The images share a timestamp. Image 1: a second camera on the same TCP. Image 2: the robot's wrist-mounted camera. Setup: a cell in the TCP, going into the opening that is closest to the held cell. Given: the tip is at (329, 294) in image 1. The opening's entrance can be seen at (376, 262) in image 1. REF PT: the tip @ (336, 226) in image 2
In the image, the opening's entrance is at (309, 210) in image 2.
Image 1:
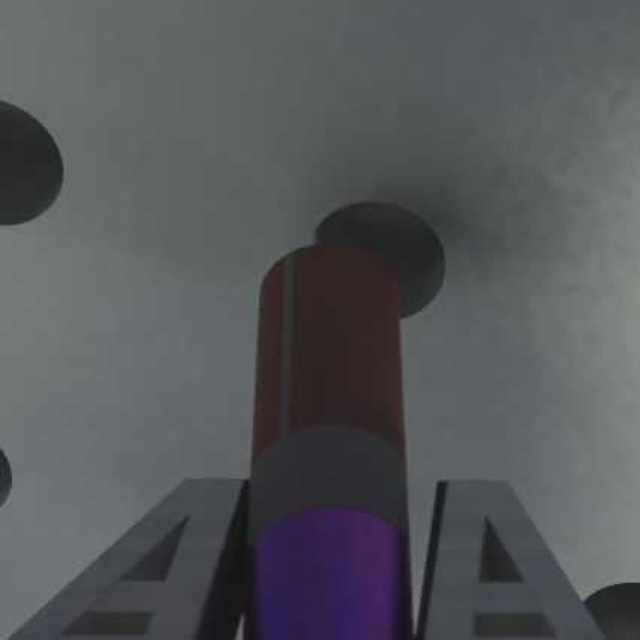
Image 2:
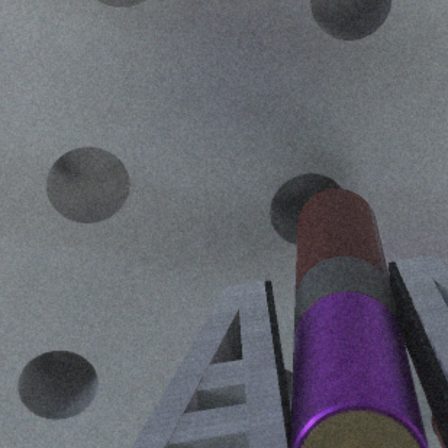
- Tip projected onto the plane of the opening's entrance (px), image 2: (330, 206)
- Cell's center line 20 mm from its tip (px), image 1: (329, 480)
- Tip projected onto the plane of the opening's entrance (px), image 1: (339, 262)
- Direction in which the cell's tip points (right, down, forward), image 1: [-0.14, -0.60, 0.79]

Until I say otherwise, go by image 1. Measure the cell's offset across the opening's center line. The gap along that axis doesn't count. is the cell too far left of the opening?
yes

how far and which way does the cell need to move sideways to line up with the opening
2.8 mm right
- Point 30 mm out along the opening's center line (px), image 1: (316, 493)
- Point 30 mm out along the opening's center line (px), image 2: (355, 367)

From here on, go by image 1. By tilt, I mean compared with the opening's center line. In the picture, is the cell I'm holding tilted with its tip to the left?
Yes

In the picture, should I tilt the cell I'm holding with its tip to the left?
No

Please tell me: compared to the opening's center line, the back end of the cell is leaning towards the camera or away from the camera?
Away

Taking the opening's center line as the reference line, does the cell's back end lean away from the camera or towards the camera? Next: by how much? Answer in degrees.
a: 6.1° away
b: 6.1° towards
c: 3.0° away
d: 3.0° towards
a
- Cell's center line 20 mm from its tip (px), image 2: (344, 304)

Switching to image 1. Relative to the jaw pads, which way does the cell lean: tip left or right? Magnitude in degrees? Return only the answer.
7.3° left
